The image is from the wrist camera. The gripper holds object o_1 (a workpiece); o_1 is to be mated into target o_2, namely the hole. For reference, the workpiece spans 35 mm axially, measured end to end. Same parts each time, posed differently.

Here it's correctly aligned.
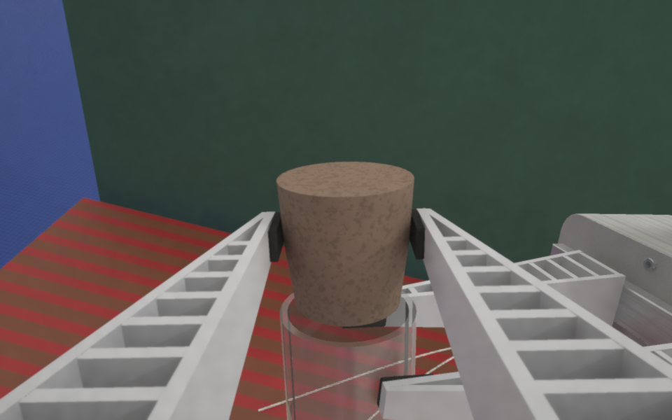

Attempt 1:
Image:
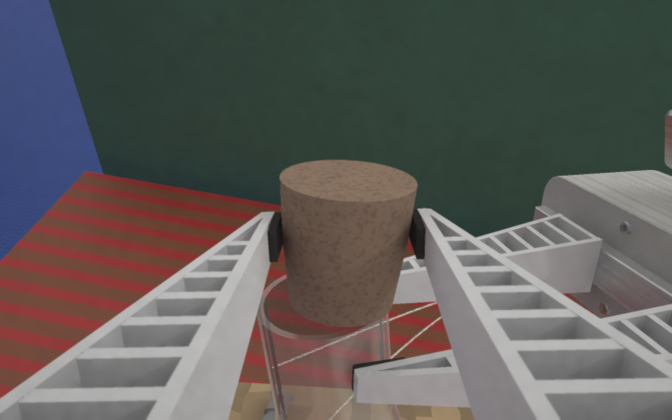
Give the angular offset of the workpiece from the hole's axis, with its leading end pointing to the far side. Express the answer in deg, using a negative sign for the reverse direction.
-3
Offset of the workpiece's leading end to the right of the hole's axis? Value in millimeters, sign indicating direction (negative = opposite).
+5.5

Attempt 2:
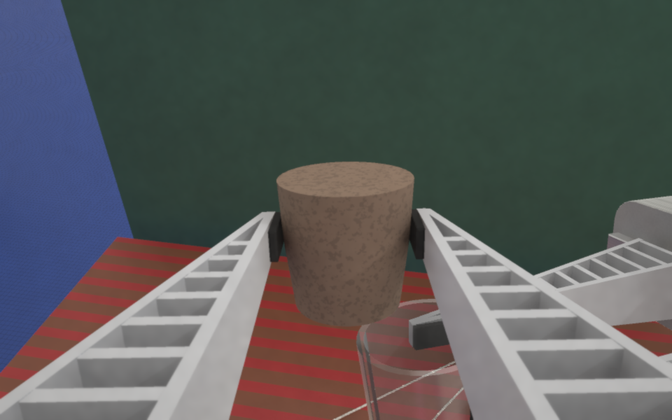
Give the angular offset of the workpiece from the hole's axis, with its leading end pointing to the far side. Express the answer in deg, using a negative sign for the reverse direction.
0
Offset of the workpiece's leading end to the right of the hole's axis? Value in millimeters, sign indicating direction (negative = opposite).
-19.6

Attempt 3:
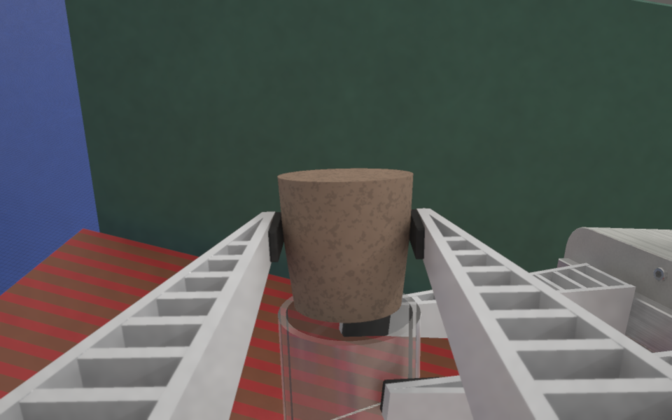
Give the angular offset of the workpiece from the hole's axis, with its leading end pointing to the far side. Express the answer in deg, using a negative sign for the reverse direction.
-4
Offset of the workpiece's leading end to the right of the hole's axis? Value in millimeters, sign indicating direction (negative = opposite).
-0.3

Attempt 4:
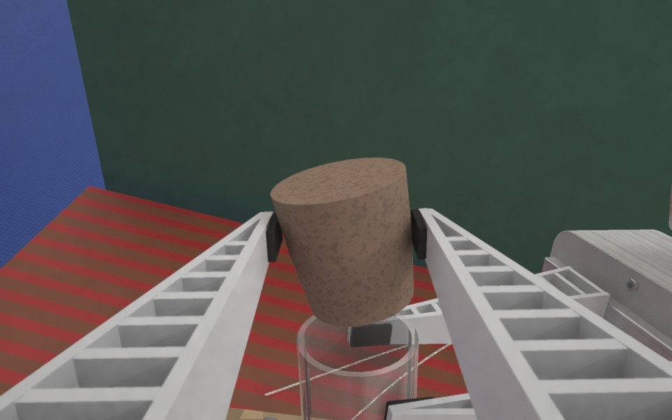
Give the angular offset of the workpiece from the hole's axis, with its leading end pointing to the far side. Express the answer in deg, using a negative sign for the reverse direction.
-1
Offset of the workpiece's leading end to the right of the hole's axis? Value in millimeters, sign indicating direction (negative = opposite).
+1.5
